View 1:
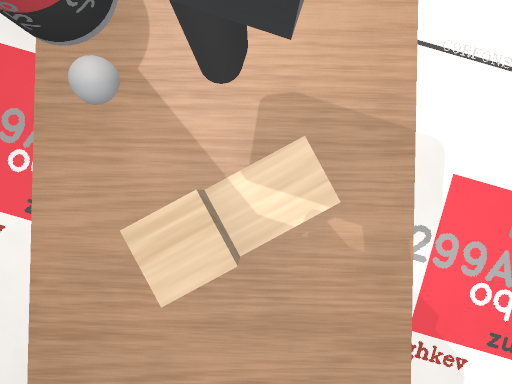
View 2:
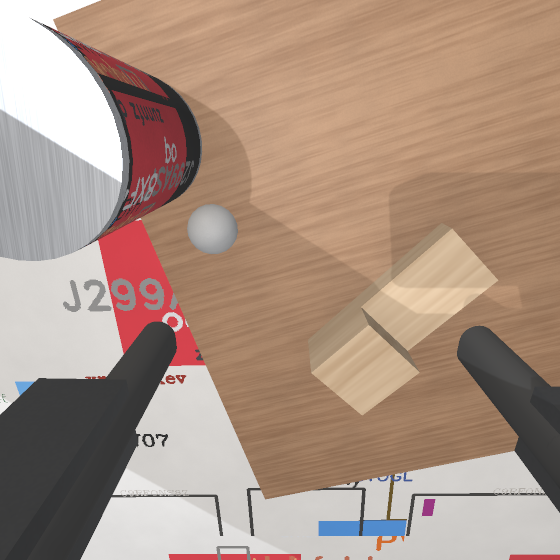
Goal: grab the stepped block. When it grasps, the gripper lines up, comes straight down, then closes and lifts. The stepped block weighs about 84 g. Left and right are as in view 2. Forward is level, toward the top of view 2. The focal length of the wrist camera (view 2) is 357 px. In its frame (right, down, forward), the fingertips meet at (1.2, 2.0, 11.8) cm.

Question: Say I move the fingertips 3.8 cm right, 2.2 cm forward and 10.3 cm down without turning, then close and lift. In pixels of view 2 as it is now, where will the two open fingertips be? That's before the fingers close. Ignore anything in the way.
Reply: (291, 214) and (452, 215)

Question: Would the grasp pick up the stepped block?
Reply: No
